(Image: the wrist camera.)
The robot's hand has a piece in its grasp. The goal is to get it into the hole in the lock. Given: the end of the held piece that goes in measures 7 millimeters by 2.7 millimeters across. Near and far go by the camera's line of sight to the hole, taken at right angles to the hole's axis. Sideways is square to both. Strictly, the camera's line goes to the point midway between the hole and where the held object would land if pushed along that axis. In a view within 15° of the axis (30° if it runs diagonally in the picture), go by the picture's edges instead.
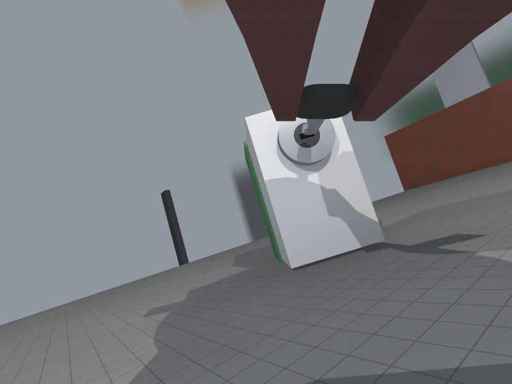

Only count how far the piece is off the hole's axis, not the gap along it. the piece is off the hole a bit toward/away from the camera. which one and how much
toward, 0.8 mm
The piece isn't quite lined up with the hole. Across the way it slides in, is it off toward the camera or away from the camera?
toward
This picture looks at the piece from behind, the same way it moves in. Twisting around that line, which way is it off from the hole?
Clockwise.
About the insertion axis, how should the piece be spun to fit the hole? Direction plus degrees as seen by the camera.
CCW 17°
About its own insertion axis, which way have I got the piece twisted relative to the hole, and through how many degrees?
Clockwise, through 17 degrees.
